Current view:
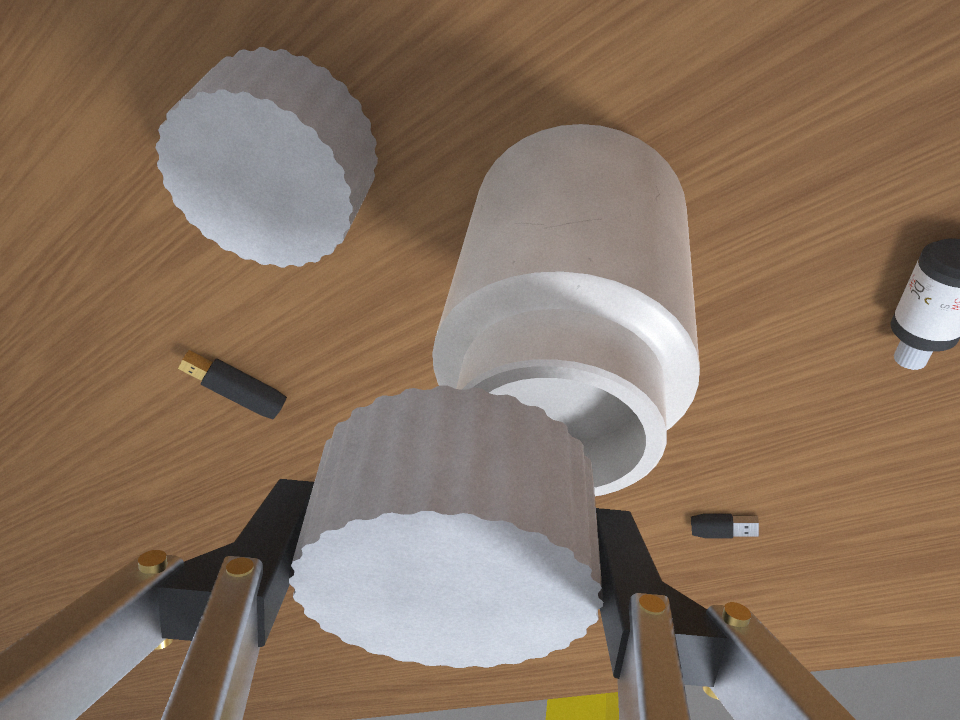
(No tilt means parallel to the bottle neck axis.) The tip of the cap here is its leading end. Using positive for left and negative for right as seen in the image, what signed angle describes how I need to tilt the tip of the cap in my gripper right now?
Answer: -6°
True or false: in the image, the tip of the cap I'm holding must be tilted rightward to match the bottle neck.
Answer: True
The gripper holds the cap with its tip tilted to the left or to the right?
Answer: The tip is tilted to the left.
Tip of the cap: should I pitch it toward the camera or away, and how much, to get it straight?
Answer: Toward, 3°
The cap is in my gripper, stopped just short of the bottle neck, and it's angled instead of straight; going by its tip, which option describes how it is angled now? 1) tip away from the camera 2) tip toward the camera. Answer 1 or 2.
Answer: 1
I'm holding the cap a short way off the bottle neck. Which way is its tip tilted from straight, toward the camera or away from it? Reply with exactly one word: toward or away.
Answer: away
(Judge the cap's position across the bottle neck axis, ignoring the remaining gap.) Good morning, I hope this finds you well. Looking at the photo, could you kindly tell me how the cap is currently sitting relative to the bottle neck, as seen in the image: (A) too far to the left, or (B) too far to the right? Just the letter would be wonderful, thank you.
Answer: A
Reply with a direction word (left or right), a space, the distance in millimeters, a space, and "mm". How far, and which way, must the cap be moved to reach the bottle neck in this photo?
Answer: right 21.4 mm
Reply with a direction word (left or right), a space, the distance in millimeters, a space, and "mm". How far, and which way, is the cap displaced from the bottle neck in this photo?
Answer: left 21.4 mm
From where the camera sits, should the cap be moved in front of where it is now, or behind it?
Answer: behind
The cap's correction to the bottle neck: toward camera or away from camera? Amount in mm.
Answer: Away from camera, 3.6 mm.
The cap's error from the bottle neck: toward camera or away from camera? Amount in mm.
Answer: Toward camera, 3.6 mm.
